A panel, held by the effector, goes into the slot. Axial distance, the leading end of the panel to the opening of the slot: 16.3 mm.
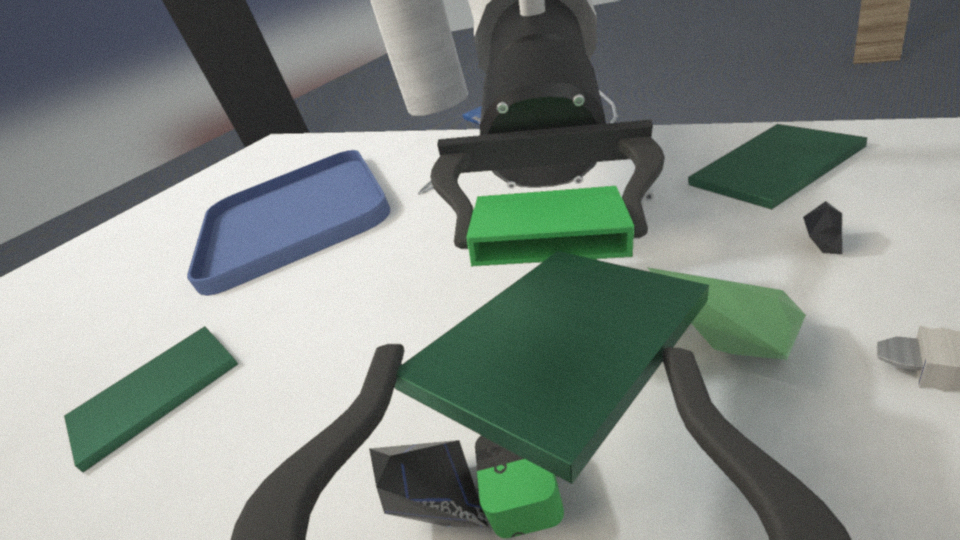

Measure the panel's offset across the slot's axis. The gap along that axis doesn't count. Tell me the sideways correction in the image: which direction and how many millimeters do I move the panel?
Left, 24 mm

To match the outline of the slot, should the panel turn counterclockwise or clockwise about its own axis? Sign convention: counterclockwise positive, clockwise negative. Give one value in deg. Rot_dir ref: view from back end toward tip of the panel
0

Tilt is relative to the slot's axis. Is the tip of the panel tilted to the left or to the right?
The tip is tilted to the right.

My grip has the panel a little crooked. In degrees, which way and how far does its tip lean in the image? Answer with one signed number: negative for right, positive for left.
-34°

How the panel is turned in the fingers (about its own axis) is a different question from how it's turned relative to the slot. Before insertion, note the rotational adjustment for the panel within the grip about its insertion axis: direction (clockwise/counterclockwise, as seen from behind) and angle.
Clockwise, 4°

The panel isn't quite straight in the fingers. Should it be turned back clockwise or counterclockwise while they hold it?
It should be turned back clockwise, 4 degrees.

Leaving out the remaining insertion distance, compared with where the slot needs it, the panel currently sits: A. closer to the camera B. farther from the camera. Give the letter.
B

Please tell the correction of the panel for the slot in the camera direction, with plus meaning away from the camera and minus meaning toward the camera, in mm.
-8 mm
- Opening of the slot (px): (549, 247)
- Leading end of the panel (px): (626, 273)
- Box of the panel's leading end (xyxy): [557, 250, 709, 300]
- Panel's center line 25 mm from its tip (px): (590, 307)
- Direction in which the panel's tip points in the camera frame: [0.63, -0.41, 0.66]
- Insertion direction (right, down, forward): [0.08, -0.49, 0.87]
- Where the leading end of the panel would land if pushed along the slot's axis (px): (618, 251)
